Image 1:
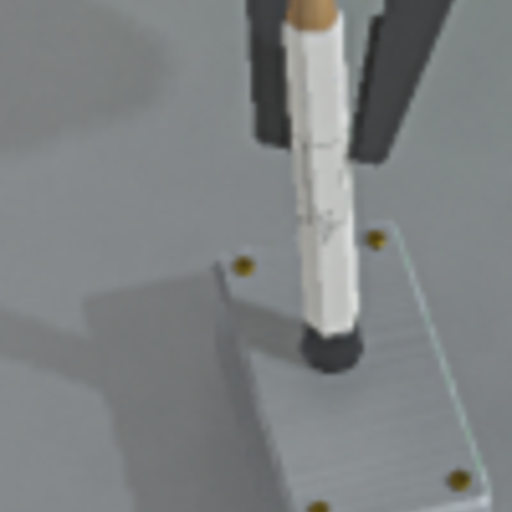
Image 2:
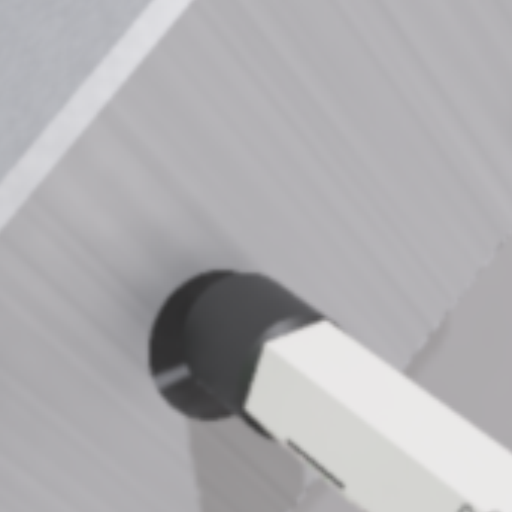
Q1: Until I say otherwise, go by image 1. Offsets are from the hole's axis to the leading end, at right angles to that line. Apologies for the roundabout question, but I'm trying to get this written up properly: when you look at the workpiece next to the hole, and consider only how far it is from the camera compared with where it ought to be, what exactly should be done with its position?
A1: Move it farther from the camera
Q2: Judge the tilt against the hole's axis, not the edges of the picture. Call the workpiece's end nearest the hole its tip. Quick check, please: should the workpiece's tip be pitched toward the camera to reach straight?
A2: No
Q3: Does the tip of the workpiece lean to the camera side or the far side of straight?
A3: It leans to the camera side, by 5°.
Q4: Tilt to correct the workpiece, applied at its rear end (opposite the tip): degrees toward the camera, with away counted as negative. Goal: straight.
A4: 5°
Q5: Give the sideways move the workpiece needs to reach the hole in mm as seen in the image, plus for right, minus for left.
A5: -0.6 mm
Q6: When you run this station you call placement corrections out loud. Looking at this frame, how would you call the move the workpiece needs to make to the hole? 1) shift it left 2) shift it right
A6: 1
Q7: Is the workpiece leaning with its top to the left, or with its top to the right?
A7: Top to the left
